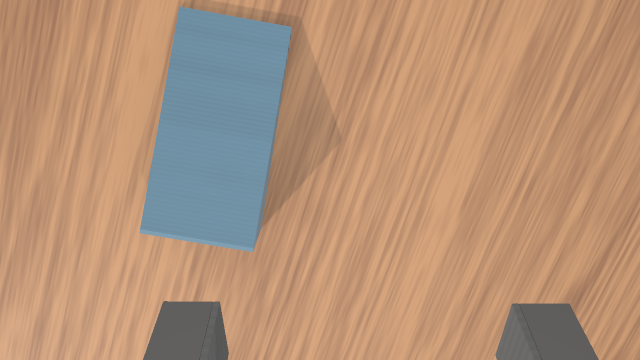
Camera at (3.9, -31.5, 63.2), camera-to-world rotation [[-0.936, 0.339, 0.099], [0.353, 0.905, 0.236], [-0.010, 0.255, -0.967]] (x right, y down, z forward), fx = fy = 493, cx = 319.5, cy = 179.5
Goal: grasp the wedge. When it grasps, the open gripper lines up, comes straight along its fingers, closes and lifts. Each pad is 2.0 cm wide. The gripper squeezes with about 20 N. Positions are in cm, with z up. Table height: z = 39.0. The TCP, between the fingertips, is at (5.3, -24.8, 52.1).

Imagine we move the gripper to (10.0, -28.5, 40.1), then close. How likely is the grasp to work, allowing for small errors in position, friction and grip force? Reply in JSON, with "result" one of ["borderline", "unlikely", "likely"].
{"result": "borderline"}

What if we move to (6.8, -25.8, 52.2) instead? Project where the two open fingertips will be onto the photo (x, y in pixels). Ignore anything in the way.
(153, 314) and (434, 316)

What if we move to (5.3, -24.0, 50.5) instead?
(247, 319) and (490, 321)

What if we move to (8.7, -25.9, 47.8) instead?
(146, 261) and (352, 262)

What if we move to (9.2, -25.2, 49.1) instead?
(127, 302) and (346, 303)

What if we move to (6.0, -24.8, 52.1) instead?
(200, 336) and (476, 337)
